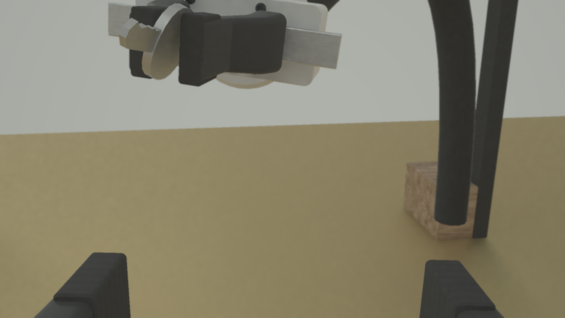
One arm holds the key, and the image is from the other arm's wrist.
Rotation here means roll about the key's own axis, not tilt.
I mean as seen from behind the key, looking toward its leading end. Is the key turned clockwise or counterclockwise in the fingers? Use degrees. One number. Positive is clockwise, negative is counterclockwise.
-19
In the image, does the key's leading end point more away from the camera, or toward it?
toward
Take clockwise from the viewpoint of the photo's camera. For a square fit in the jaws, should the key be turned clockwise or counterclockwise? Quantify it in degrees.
19 degrees counterclockwise
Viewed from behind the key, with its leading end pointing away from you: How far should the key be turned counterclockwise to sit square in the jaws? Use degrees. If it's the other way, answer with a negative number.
-19
